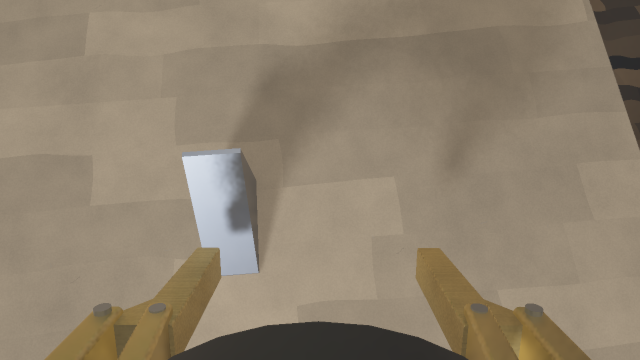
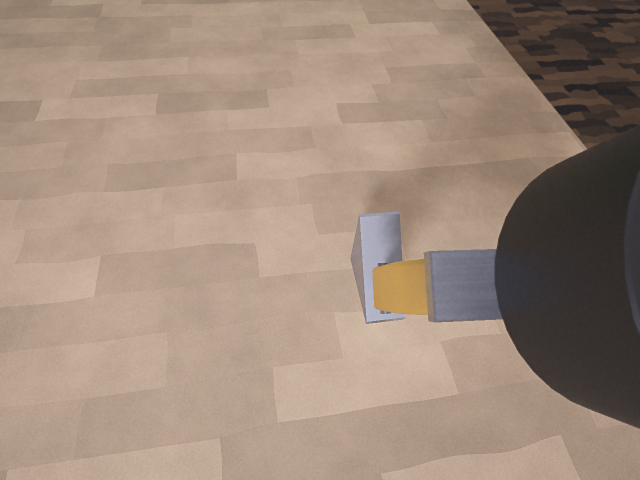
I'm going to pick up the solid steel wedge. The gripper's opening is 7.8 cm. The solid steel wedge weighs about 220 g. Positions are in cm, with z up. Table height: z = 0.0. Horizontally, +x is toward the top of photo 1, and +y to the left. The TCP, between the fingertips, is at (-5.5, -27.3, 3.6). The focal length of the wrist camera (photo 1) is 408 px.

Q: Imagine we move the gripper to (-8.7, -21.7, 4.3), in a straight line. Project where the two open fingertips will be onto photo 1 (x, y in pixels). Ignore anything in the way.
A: (52, 355) and (270, 355)

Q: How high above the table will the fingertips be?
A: 4.3 cm

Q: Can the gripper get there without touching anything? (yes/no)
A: yes
